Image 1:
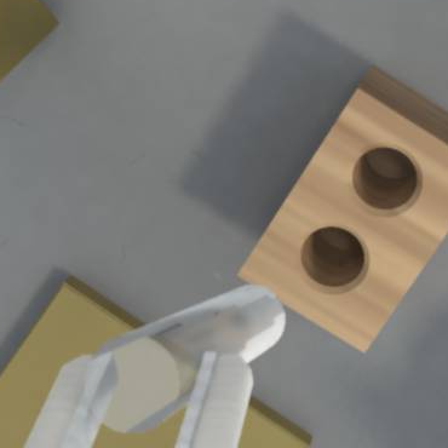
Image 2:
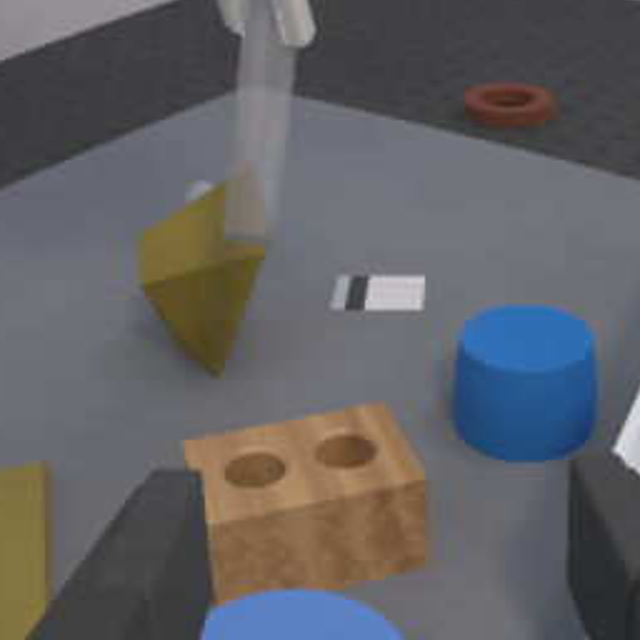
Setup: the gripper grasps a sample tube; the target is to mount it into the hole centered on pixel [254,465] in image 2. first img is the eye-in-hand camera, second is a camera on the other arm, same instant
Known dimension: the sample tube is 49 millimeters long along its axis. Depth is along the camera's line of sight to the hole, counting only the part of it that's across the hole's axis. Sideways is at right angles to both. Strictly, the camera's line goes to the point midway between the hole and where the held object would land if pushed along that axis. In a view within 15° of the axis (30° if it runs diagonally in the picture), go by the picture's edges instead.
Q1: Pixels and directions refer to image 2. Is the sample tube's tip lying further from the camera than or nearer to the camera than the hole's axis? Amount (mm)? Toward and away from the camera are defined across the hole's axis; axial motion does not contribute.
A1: 9.2 mm further

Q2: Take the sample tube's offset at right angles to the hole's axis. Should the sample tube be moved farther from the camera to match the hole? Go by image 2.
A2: No

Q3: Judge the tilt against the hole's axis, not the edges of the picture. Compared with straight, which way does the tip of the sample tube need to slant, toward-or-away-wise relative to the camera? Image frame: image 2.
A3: Away from the camera

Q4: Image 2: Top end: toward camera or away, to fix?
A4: toward

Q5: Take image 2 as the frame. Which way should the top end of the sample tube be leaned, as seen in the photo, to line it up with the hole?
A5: Left

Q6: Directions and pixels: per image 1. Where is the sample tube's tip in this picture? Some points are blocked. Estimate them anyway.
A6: (253, 318)

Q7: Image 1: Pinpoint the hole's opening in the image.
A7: (331, 259)

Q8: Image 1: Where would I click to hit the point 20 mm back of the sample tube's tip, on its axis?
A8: (214, 339)

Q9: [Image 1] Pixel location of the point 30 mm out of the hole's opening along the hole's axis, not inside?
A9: (304, 323)

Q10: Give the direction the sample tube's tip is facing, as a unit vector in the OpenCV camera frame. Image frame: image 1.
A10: [0.05, 0.07, 1.00]

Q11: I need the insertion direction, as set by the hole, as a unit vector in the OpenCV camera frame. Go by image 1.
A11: [0.03, -0.22, 0.97]

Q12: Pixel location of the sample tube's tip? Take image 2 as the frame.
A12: (249, 238)

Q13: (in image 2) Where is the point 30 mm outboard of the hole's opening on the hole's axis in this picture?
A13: (239, 343)

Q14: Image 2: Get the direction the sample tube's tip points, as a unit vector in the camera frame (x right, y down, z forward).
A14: [-0.12, 0.93, 0.34]

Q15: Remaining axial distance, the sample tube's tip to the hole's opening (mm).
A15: 48.1 mm

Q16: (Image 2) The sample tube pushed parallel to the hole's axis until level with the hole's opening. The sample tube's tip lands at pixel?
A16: (270, 438)

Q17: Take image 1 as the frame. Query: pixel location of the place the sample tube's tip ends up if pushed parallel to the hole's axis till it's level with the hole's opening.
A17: (309, 215)

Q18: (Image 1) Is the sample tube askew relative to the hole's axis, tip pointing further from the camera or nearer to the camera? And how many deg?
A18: 14 degrees further
